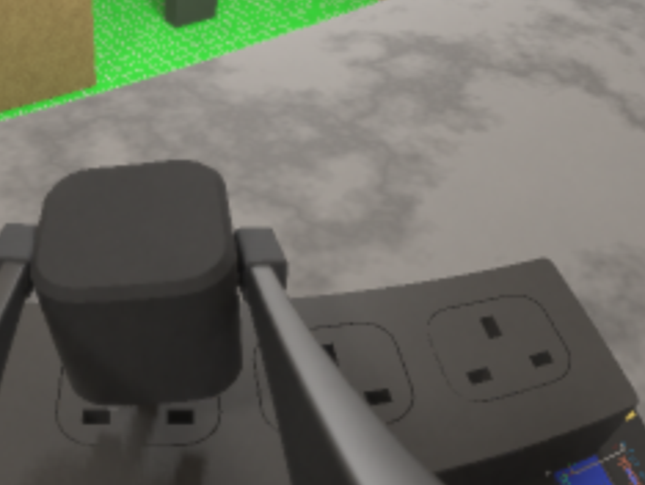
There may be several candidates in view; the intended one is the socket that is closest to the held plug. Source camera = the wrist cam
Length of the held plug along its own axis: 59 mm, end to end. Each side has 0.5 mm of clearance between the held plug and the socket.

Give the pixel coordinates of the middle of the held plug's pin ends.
(162, 372)
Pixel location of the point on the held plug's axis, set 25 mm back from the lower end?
(150, 317)
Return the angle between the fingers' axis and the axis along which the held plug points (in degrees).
72.3
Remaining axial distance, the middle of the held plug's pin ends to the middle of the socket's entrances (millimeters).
5.4 mm
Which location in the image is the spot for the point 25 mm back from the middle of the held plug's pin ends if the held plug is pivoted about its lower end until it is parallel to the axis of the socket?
(163, 317)
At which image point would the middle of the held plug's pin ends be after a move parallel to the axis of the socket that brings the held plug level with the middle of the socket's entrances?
(161, 382)
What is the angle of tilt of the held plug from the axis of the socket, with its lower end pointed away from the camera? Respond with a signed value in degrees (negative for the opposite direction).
-0.4
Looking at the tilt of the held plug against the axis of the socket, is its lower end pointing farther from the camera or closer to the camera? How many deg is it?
0.4° closer
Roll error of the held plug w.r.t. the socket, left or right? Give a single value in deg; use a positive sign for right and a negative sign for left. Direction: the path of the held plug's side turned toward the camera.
-0.3
